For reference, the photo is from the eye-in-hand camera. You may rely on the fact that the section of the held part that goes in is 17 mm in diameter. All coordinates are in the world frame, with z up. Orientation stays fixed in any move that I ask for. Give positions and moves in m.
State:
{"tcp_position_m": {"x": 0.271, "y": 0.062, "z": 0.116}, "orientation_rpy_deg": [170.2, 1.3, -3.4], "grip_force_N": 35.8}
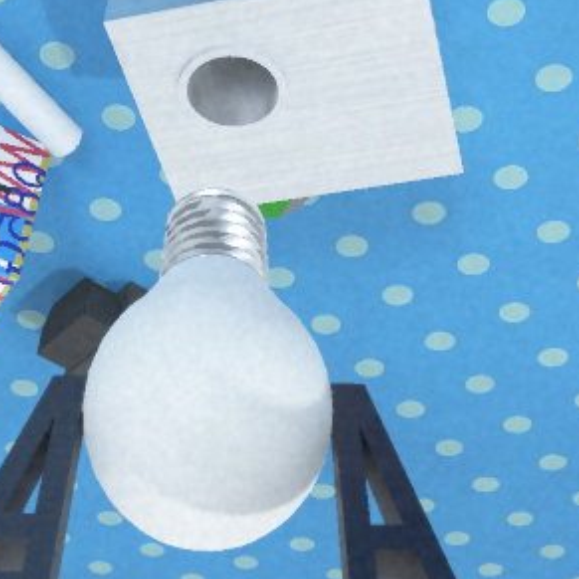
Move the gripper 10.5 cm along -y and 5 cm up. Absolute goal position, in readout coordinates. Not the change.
{"x": 0.271, "y": -0.043, "z": 0.166}

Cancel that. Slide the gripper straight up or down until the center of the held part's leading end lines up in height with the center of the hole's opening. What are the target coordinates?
{"x": 0.271, "y": 0.062, "z": 0.080}
